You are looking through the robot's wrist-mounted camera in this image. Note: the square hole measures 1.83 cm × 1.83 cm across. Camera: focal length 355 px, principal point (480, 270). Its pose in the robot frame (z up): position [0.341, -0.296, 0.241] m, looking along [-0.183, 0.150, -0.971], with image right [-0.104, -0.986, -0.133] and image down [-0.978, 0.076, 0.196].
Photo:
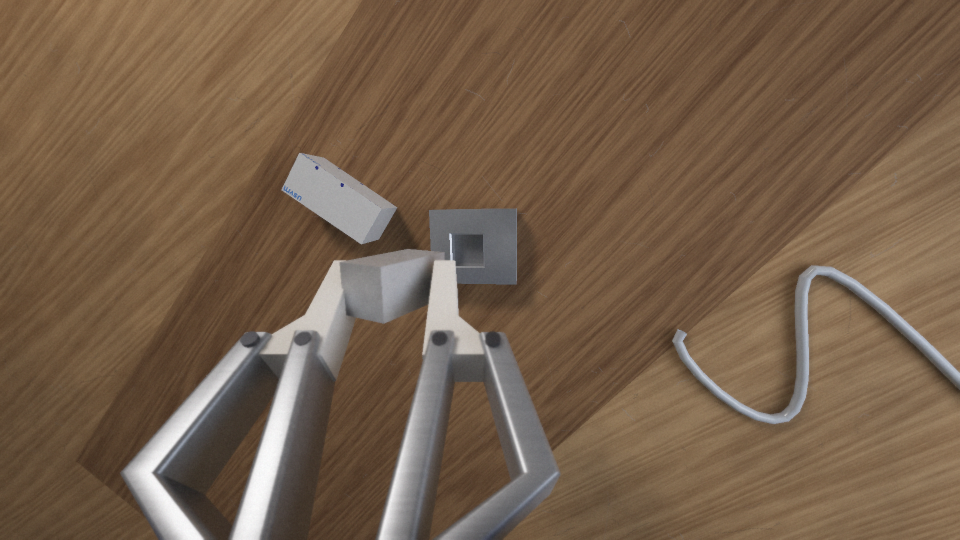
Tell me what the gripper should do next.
Swing the held peg's tail end 21 degrees to the right, pivoting on its leading end. Move the held peg 5.7 mm to the right. Then slide it straight in.
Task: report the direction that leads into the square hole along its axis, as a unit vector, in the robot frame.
[0.00, 0.00, -1.00]
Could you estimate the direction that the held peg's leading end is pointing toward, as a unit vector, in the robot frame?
[-0.04, -0.36, -0.93]
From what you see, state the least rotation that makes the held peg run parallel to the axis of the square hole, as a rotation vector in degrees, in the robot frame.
[21, -2, 0]
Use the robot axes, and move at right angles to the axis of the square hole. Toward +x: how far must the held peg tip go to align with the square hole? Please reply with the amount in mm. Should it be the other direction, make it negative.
-1.0
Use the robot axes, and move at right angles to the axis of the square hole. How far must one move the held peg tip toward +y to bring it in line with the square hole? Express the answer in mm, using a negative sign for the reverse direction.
-5.6
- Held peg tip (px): (426, 272)
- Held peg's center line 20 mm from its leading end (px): (391, 283)
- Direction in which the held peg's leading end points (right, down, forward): [0.48, -0.18, 0.86]
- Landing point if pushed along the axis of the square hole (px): (457, 249)
